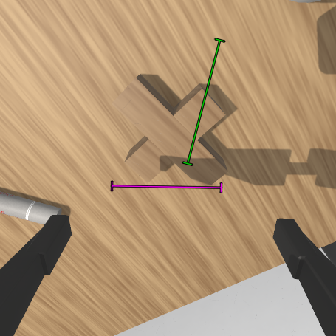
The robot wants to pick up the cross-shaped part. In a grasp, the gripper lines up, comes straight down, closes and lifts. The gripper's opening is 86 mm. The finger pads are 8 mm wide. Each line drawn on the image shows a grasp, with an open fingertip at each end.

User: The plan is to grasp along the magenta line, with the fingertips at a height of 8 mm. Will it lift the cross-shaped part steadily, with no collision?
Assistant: No.
